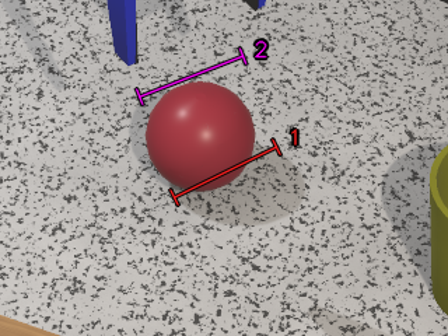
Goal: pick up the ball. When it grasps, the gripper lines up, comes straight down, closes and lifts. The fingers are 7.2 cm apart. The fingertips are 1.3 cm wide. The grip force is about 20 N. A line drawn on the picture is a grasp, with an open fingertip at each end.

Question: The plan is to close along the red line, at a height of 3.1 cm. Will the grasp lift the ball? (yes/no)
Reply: no
